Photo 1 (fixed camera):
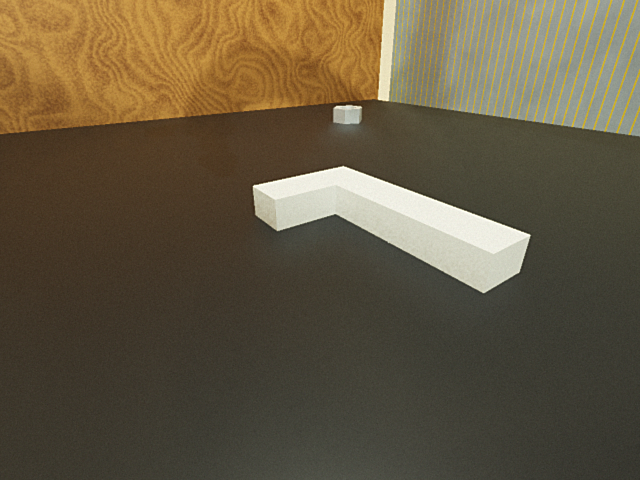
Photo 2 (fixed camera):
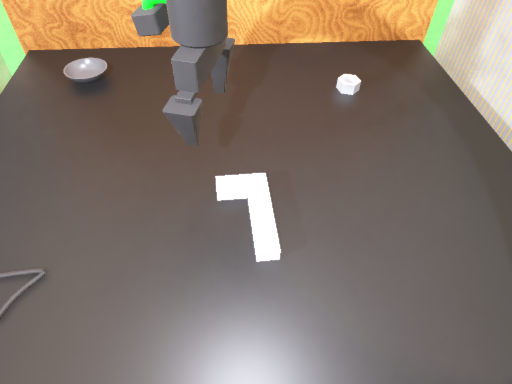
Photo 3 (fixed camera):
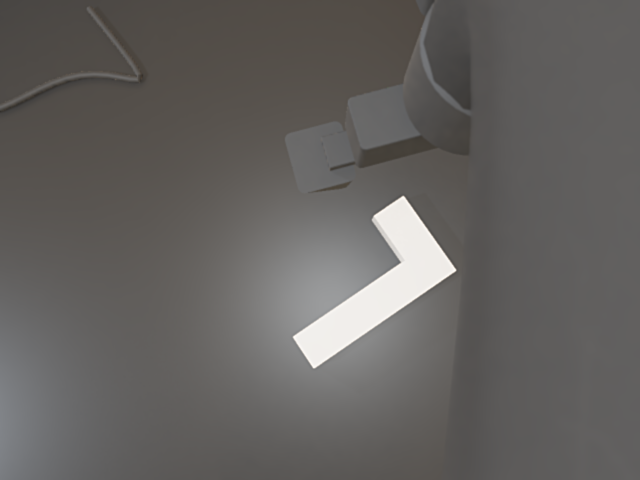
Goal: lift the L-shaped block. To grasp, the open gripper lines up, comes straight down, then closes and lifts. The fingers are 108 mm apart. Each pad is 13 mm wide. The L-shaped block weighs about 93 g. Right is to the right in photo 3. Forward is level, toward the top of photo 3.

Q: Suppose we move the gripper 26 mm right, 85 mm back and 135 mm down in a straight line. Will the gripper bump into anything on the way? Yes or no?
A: Yes
